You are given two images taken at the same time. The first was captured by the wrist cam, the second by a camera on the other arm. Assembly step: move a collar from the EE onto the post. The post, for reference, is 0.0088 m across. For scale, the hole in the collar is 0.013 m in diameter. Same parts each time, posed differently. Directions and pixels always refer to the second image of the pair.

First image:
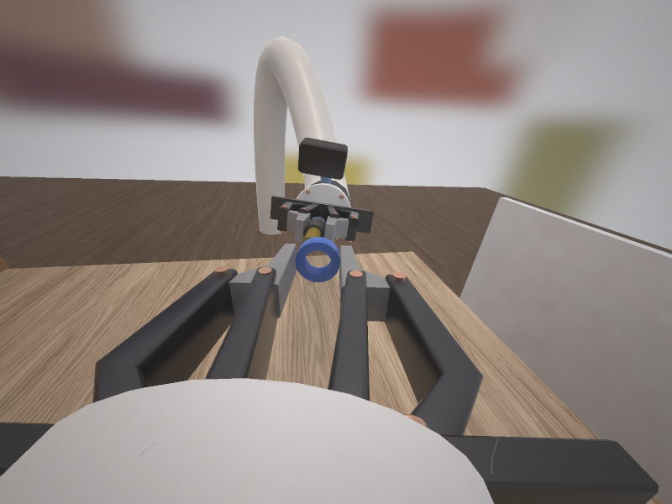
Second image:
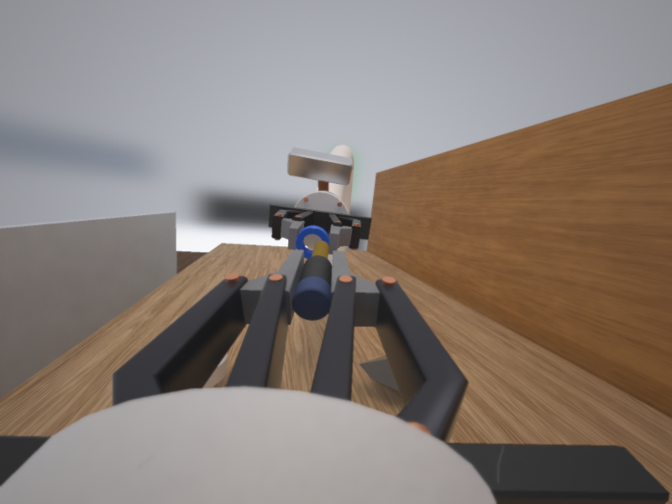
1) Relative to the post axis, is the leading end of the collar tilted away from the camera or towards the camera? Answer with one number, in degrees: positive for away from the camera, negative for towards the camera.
-6.6
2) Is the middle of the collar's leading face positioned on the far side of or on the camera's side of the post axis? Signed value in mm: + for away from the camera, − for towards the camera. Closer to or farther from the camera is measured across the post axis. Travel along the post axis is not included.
3
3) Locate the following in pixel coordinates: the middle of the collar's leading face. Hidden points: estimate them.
(312, 244)

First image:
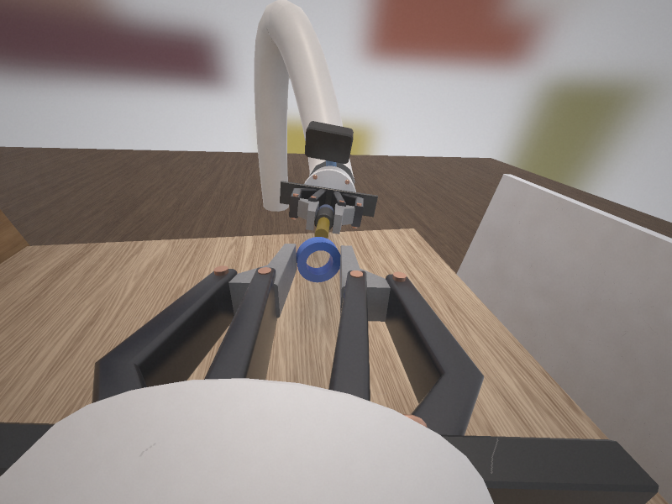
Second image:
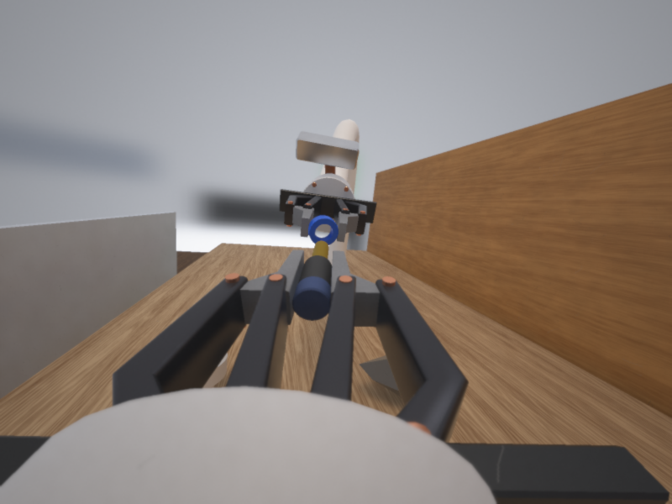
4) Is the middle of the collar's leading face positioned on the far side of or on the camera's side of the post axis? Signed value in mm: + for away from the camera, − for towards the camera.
0
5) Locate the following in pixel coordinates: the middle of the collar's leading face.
(324, 232)

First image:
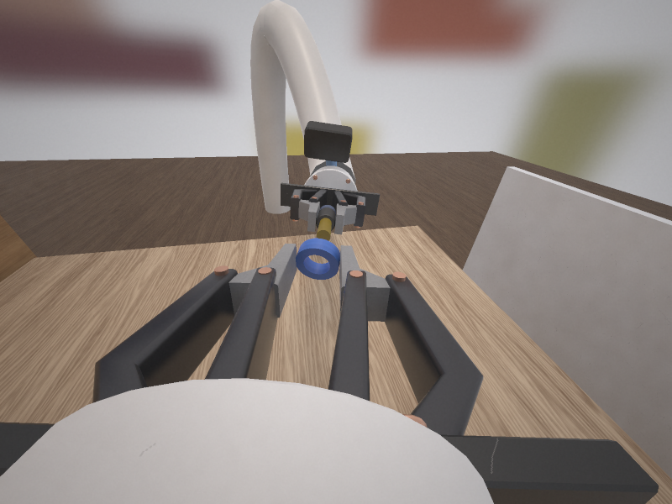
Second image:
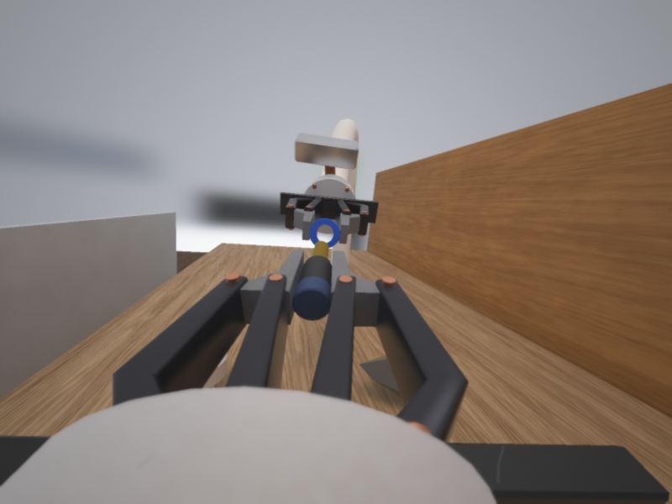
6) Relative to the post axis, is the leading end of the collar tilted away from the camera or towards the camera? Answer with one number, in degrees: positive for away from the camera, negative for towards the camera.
-18.1
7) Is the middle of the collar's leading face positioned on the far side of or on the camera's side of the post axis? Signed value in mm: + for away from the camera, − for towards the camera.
0
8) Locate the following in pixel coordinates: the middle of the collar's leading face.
(324, 233)
